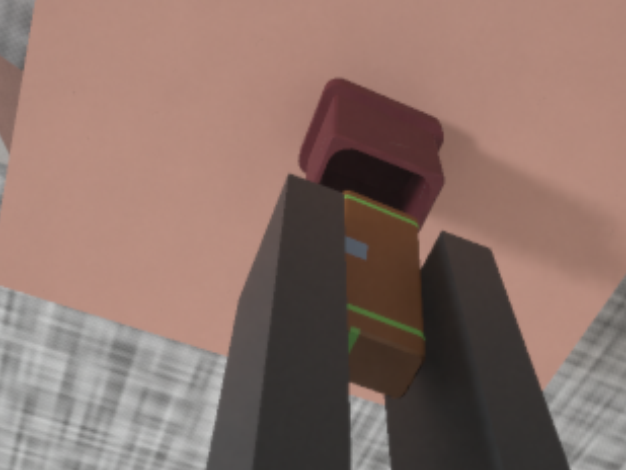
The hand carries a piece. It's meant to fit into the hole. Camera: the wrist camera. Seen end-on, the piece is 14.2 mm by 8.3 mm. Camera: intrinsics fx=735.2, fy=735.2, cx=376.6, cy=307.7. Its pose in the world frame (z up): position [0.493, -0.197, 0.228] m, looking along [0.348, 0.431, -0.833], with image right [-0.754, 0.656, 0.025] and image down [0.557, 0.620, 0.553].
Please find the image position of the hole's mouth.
(372, 195)
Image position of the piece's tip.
(373, 222)
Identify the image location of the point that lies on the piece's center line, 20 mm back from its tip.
(369, 281)
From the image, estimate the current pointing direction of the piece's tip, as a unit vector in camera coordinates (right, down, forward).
[0.02, -0.54, 0.84]
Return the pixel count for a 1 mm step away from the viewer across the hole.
5.0
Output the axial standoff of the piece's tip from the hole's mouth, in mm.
9.1
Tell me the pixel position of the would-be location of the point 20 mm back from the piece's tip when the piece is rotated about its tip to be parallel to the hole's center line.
(375, 283)
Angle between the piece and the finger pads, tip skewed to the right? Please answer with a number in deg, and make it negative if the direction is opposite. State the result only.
4
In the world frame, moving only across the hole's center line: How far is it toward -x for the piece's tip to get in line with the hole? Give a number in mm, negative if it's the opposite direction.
0.7
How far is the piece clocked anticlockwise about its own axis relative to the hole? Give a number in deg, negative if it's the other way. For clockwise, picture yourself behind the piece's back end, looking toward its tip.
0
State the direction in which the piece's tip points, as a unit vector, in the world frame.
[-0.03, 0.04, -1.00]
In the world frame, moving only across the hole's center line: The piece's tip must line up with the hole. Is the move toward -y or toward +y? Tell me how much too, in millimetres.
0.7 mm -y
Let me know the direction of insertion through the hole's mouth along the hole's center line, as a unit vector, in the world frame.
[0.00, 0.00, -1.00]
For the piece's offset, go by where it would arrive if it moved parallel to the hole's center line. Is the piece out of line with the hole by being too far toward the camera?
No
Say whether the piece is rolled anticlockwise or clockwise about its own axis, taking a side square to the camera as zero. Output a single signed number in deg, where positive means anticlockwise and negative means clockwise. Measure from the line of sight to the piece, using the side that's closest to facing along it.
-20
